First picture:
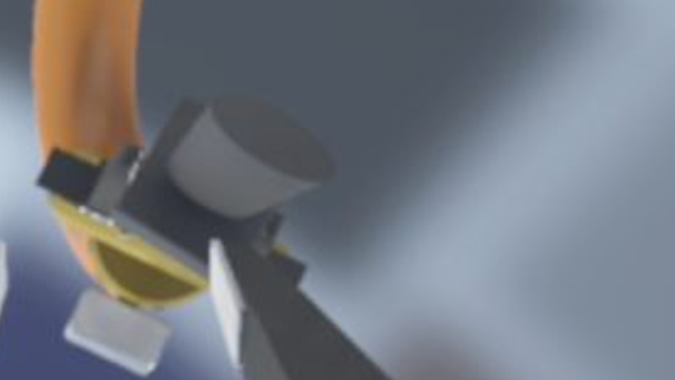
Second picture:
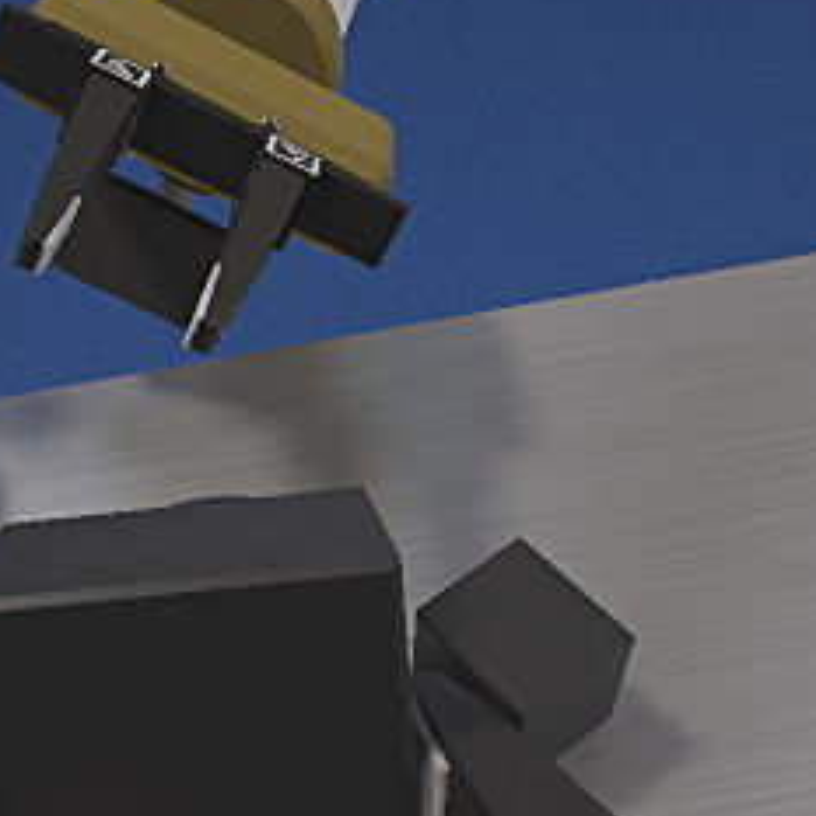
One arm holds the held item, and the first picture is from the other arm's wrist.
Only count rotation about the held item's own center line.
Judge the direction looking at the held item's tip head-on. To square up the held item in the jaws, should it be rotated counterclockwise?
Yes
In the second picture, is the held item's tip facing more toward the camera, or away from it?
Away
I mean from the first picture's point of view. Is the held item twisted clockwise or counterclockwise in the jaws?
Clockwise
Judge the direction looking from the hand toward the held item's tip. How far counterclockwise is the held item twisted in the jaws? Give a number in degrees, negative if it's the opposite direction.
6
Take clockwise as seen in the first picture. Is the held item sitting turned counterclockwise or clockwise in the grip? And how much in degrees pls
Clockwise, 6°
